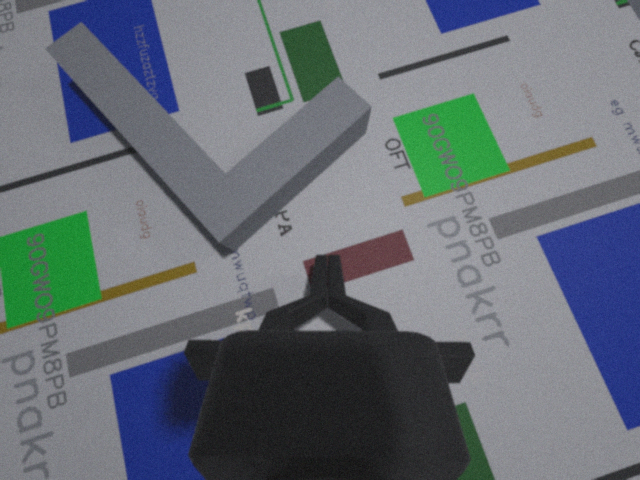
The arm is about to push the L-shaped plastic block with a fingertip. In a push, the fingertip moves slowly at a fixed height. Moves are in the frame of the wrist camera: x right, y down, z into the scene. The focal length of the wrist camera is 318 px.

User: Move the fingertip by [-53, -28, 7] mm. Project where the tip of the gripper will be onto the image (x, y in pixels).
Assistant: [224, 207]

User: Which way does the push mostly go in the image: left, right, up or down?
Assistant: left

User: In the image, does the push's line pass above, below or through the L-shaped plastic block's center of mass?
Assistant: Below it

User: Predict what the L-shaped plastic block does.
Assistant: It slides, and turns clockwise by about 10° (seen from above).

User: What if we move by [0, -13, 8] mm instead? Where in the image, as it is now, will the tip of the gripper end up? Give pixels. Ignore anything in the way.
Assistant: [327, 236]

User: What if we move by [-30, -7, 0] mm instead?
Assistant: [267, 247]
